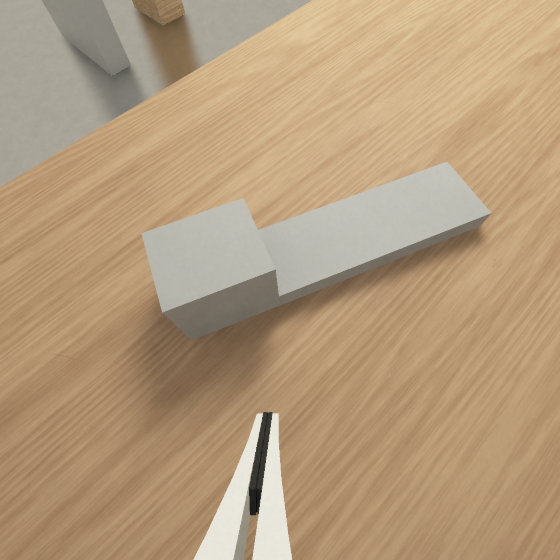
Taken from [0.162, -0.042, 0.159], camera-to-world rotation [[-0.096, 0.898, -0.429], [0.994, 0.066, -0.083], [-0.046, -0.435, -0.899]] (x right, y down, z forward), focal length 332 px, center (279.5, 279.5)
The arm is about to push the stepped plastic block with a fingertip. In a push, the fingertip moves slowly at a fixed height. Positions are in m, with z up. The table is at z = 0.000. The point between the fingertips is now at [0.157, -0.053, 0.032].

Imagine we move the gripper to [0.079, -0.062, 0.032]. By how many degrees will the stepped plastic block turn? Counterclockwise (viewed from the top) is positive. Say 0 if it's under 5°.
-11

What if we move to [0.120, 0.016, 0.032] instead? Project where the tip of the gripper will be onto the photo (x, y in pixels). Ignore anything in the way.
[456, 336]

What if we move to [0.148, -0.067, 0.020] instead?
[239, 395]
